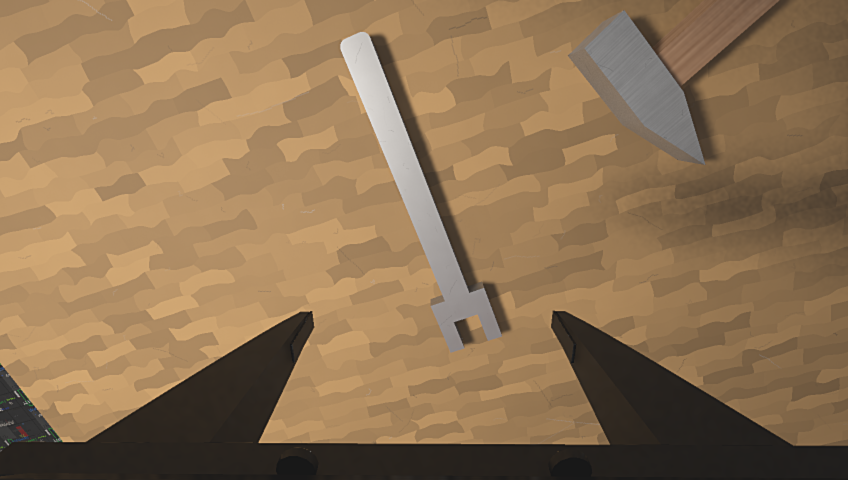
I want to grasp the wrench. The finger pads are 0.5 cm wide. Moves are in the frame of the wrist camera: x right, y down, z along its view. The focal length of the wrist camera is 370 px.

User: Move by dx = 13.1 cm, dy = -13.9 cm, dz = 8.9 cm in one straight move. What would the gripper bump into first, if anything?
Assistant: Nothing

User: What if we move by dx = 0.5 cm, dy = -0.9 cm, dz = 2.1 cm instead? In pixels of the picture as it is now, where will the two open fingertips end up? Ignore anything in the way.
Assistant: (347, 276) and (542, 276)

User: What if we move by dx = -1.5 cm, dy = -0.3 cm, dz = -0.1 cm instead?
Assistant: (256, 309) and (496, 309)

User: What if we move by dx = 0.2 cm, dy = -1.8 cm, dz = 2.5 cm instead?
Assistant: (343, 248) and (532, 247)

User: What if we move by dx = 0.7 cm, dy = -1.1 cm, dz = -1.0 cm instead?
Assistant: (331, 280) and (597, 279)

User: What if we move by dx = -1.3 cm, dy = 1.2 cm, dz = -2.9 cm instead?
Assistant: (201, 414) and (536, 415)

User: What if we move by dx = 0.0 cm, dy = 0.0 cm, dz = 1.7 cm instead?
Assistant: (329, 307) and (532, 306)

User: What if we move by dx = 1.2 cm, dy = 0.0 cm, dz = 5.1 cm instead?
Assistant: (380, 292) and (537, 291)

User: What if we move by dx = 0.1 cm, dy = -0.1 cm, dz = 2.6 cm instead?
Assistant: (340, 299) and (528, 299)
